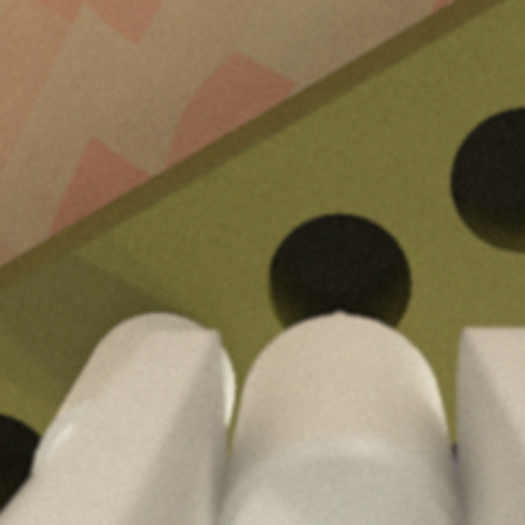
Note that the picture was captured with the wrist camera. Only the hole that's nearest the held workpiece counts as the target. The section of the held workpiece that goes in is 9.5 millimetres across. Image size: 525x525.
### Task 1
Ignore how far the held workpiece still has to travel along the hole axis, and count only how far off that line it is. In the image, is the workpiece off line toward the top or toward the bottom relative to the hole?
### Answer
Toward the bottom
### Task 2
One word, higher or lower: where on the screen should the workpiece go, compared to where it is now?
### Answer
higher
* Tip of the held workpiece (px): (339, 321)
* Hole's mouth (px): (339, 284)
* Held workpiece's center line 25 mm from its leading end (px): (340, 383)
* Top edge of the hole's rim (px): (340, 212)
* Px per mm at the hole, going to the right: 9.3
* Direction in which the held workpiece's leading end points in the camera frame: [0.09, -0.18, 0.98]
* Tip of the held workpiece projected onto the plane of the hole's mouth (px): (339, 300)
